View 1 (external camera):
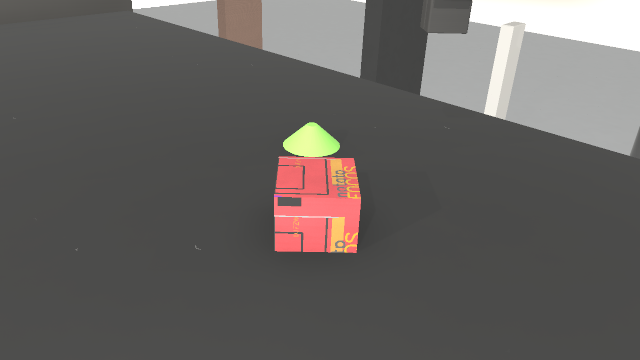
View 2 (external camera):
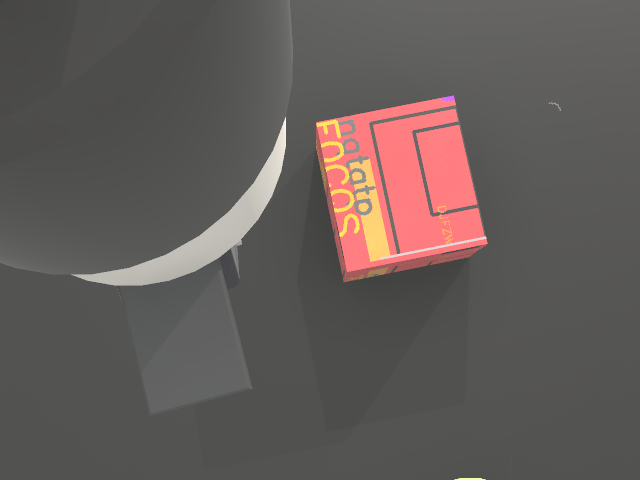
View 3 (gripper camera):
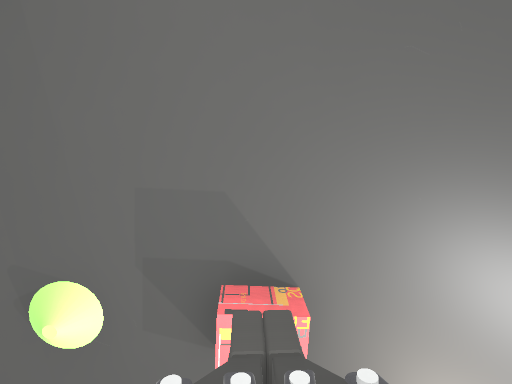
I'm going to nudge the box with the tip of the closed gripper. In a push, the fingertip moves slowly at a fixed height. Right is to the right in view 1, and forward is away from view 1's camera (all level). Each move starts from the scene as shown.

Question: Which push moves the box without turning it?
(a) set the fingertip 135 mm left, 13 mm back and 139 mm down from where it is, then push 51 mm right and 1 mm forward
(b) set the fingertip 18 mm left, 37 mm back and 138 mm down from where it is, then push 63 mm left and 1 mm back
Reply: (a)
